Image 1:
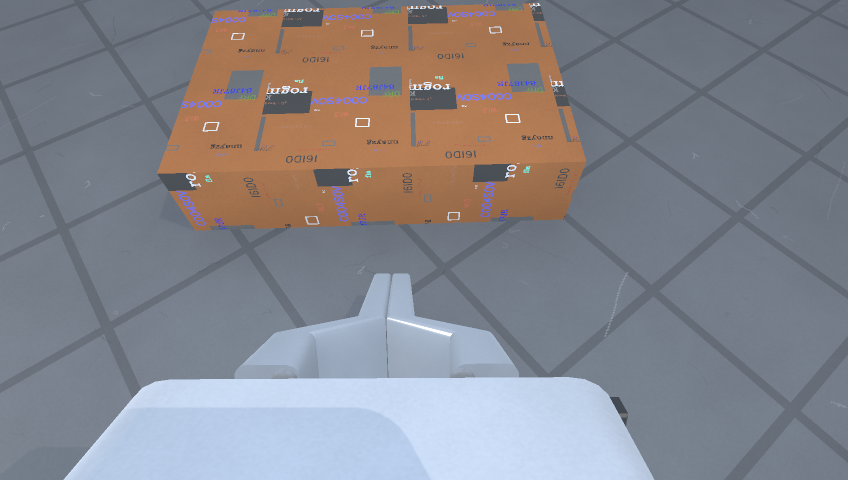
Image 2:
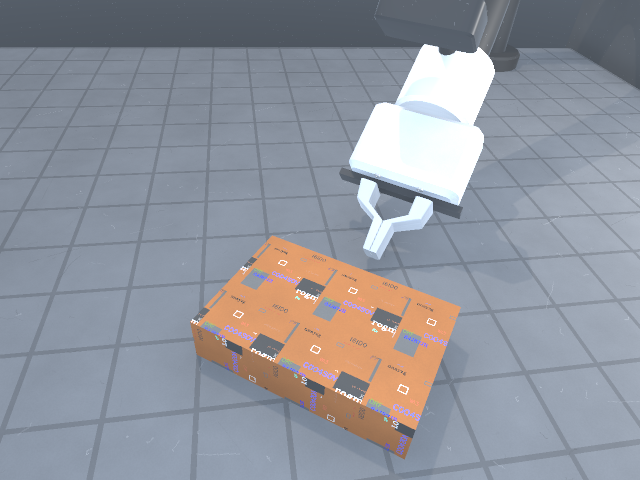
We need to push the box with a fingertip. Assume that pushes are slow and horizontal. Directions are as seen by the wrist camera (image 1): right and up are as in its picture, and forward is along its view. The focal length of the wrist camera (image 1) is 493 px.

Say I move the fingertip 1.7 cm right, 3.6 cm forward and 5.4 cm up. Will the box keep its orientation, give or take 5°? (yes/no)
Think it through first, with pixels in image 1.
The push goes from (392, 304) to (442, 150).
In image 1, it goes mostly up.
The center of mass is at (379, 109). Projected to the push's height, it's at (380, 117).
The push's line passes right of the center of mass.
Pushing up, right of the center of mass, turns it counterclockwise.
Answer: no

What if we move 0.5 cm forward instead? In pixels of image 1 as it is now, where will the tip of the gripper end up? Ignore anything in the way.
(393, 302)
